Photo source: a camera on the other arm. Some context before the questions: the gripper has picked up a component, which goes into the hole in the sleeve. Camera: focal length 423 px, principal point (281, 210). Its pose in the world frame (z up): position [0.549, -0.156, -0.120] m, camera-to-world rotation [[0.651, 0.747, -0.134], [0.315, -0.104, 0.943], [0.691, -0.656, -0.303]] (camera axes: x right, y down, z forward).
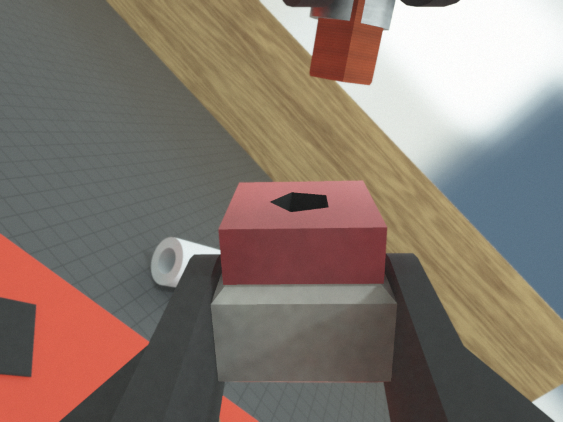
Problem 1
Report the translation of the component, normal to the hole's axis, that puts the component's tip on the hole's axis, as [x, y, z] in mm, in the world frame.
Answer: [-3.4, -1.1, -3.6]
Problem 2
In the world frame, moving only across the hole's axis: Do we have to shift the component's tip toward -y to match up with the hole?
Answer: Yes
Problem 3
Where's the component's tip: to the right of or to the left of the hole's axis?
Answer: Right
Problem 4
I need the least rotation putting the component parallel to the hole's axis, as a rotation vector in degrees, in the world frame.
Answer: [4, -9, 0]
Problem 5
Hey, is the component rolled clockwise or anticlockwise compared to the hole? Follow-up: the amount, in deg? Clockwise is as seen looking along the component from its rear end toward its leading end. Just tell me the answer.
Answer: 19 deg anticlockwise
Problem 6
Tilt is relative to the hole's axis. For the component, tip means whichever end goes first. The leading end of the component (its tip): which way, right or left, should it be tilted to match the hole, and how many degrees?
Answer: Right, 10°
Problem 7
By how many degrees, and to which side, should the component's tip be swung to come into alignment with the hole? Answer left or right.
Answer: 10 degrees, right
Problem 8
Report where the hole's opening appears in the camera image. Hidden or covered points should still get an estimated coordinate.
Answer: (301, 201)
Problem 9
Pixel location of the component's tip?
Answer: (338, 80)
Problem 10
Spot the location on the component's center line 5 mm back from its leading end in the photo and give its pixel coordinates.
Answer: (346, 38)
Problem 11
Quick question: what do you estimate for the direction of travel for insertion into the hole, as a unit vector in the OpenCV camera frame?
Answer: [0.03, 0.94, 0.35]
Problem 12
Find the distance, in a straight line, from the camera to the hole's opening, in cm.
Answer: 6.1 cm
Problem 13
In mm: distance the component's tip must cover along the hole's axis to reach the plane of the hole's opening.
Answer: 17 mm
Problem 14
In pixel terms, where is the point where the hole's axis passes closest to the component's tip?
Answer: (299, 81)
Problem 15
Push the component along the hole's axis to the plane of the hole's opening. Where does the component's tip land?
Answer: (336, 201)
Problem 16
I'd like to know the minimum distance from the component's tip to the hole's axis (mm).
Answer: 5
